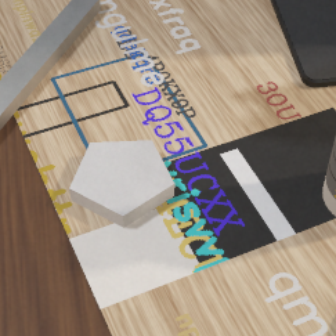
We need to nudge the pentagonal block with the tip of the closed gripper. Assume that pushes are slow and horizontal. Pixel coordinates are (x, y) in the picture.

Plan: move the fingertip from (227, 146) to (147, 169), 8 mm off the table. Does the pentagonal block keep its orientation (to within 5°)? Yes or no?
Yes
